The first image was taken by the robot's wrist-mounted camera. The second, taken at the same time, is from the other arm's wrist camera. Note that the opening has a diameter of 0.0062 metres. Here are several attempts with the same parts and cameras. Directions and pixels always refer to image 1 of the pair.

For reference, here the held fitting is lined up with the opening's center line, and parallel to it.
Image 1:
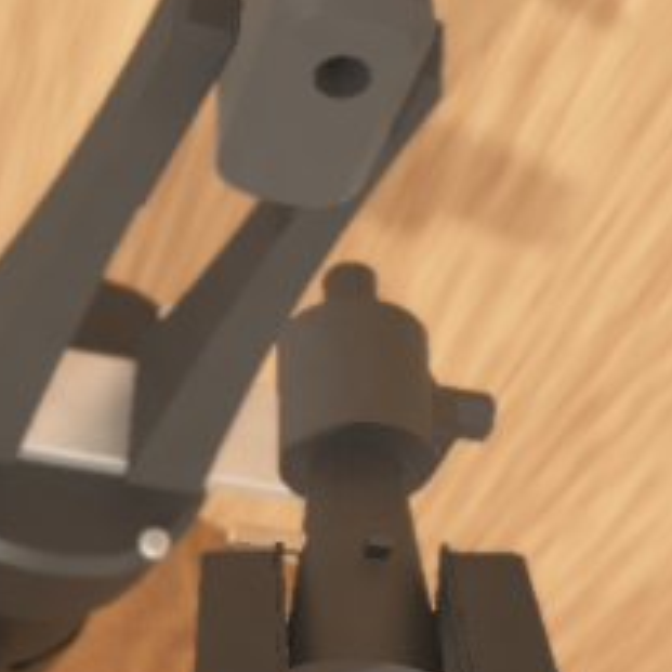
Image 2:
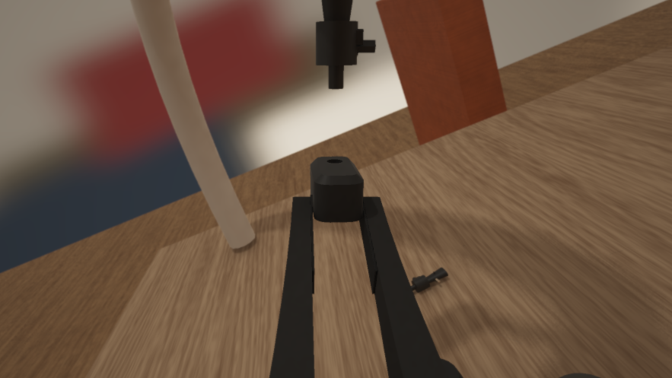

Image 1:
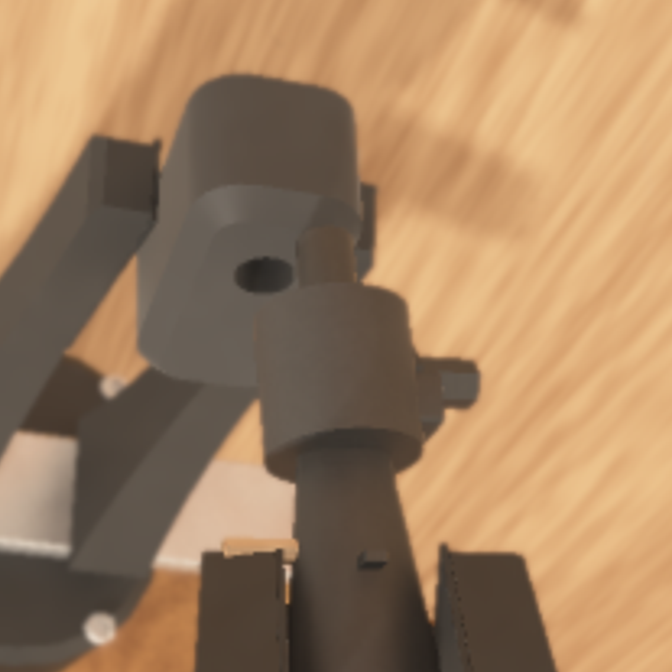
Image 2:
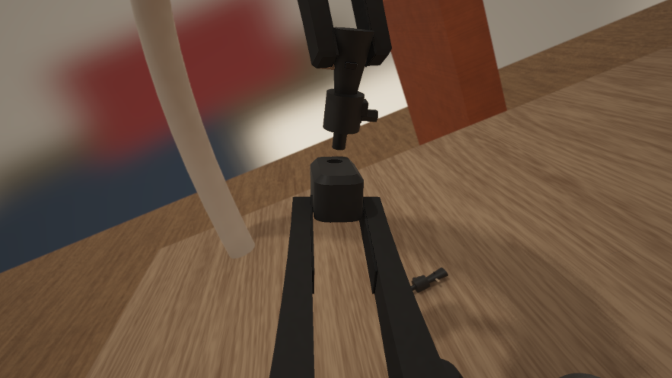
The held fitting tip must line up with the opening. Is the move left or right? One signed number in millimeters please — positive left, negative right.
6
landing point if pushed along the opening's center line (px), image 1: (322, 215)
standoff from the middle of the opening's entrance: 3 mm

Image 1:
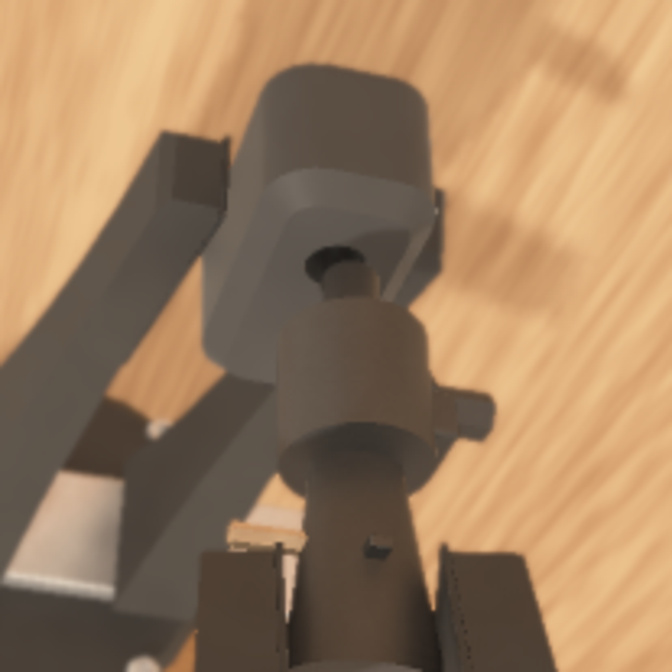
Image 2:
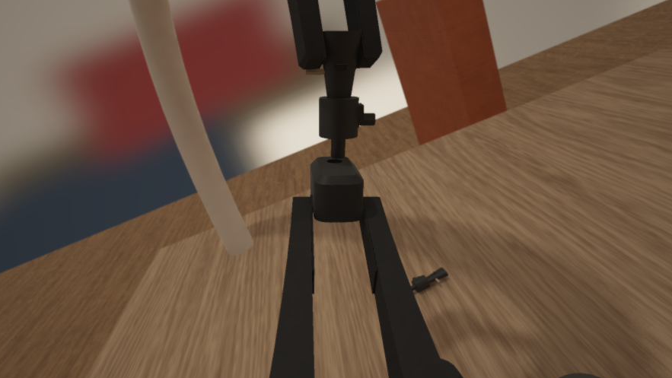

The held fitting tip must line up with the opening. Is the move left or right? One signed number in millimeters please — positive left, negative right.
1
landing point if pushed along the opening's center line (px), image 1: (349, 265)
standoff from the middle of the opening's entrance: 2 mm

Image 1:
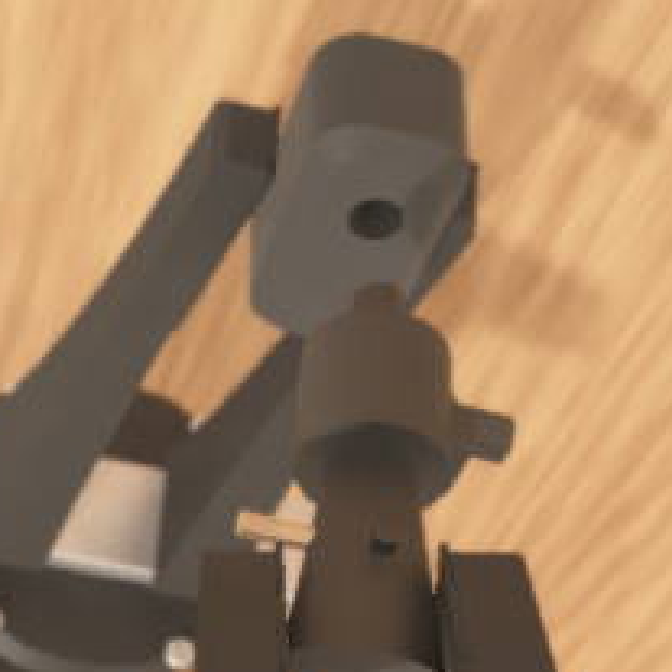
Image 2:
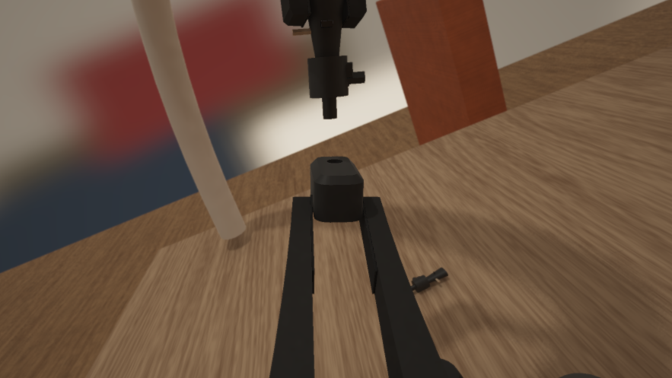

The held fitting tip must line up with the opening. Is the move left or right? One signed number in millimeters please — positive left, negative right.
0
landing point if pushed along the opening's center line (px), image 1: (377, 186)
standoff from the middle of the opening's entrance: 15 mm

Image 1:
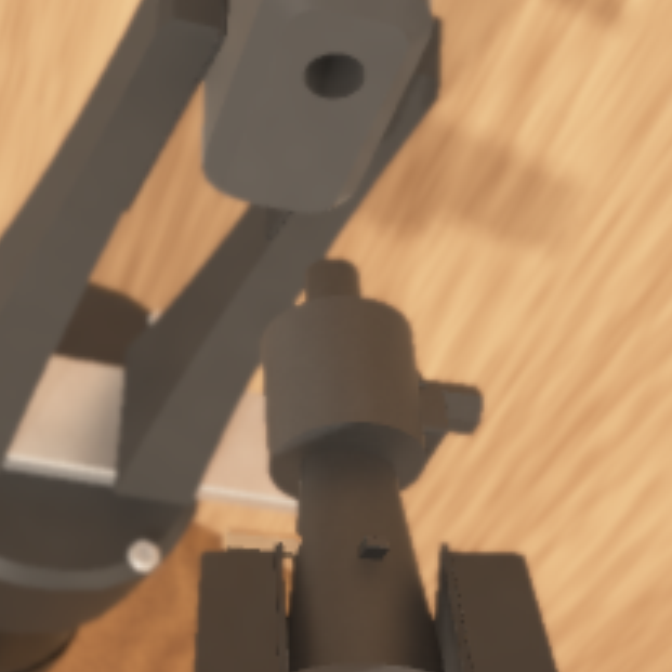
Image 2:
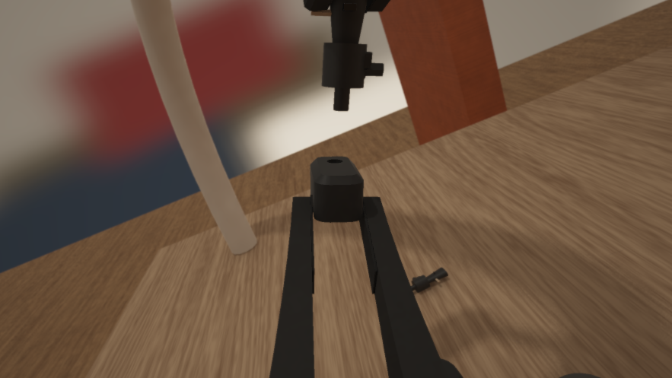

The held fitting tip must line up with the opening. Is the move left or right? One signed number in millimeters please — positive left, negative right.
-1
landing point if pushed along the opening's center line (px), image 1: (326, 122)
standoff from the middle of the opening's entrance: 20 mm
